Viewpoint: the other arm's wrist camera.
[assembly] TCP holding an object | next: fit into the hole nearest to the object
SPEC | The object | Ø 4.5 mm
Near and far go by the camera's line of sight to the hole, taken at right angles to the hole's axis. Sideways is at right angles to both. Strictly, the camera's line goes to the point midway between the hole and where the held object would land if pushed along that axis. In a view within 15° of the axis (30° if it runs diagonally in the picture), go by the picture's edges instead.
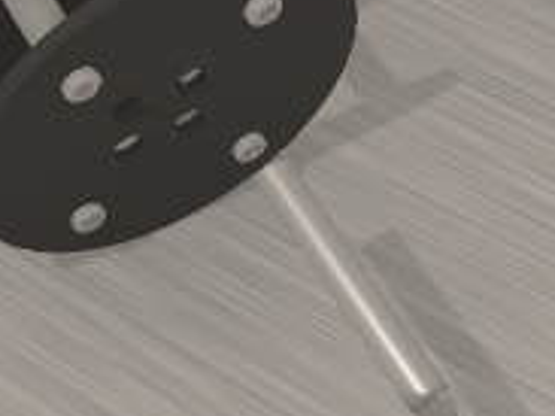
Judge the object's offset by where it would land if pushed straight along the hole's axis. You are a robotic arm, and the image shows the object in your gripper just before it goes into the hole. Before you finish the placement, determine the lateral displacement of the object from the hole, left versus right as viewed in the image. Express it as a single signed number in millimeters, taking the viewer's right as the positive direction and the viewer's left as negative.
+1.8 mm
